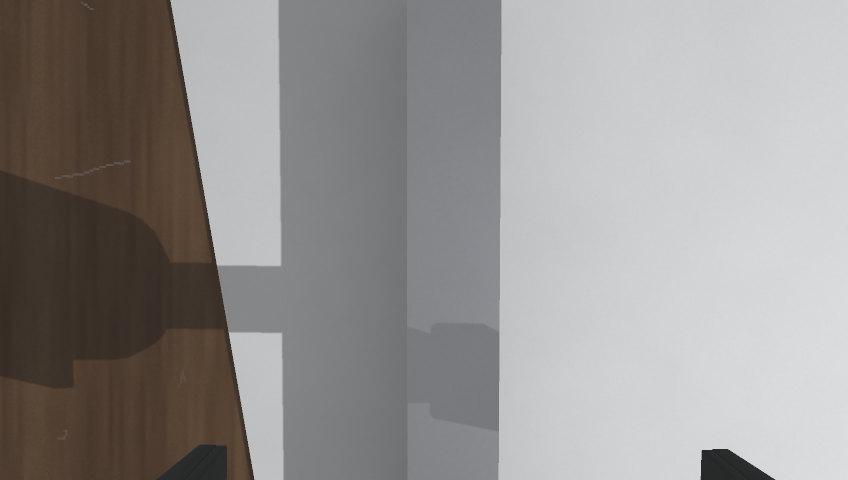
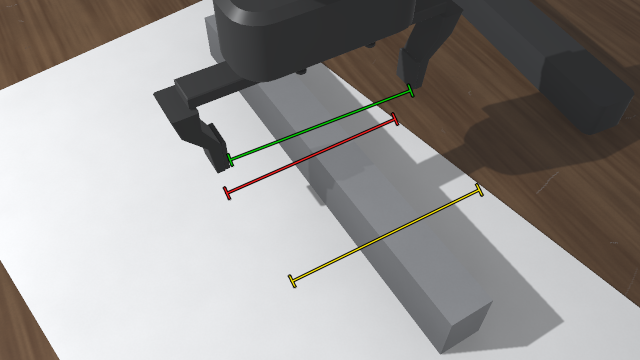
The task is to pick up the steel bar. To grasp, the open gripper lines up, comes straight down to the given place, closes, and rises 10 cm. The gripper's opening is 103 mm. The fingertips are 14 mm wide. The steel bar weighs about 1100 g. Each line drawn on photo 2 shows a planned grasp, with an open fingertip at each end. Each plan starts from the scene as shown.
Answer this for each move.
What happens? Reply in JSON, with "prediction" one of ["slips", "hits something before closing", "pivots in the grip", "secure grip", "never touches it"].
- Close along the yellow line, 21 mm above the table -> {"prediction": "pivots in the grip"}
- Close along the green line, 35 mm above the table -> {"prediction": "never touches it"}
